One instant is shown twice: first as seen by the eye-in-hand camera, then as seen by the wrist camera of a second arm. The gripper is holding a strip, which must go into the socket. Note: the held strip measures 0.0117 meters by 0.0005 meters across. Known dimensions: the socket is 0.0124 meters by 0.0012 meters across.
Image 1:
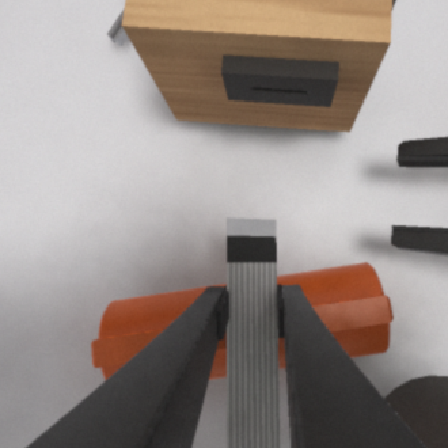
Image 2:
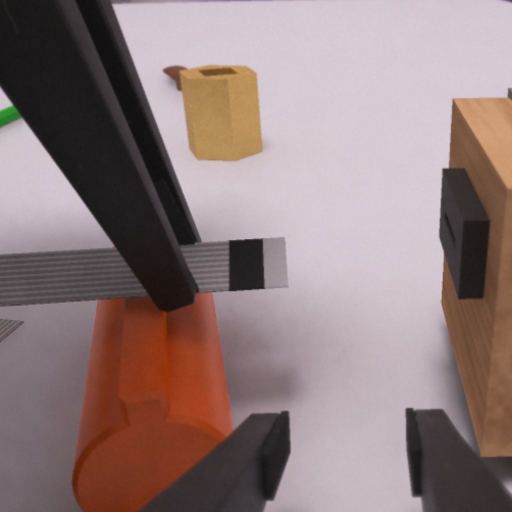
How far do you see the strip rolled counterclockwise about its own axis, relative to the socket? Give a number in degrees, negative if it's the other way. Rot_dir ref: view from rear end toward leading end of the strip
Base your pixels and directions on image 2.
-21.2
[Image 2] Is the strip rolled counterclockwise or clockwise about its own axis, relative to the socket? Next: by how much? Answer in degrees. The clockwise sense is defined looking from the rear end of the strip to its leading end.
clockwise, 21.2 deg
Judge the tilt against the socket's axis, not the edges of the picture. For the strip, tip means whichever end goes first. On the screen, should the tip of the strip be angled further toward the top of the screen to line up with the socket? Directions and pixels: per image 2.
No
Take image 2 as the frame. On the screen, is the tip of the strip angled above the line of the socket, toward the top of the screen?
Yes
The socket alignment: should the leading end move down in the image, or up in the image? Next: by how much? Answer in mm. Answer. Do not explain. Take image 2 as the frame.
up, 5.0 mm
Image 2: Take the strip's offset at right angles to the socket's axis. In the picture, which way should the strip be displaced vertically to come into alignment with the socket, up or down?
Up
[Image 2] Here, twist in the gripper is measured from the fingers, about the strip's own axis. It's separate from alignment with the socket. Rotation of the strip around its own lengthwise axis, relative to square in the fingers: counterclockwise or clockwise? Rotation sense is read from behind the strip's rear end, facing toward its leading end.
clockwise
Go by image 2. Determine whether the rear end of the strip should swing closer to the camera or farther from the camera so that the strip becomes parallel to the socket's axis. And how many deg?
farther, 4.7 deg
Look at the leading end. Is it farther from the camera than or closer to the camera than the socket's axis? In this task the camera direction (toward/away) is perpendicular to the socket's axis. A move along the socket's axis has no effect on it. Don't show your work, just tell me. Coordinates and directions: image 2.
farther
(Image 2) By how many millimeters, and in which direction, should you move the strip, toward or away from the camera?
6.9 mm toward the camera
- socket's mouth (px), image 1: (279, 90)
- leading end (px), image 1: (251, 218)
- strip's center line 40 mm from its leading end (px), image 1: (253, 403)
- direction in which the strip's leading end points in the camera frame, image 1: [-0.02, -0.99, 0.17]
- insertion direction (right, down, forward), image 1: [0.08, -0.98, 0.17]
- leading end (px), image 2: (286, 261)
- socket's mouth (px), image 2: (449, 229)
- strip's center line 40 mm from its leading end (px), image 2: (49, 276)
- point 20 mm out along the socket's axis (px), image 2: (330, 231)
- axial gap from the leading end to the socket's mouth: 28.0 mm
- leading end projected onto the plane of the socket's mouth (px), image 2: (444, 258)
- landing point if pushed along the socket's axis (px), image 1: (261, 104)
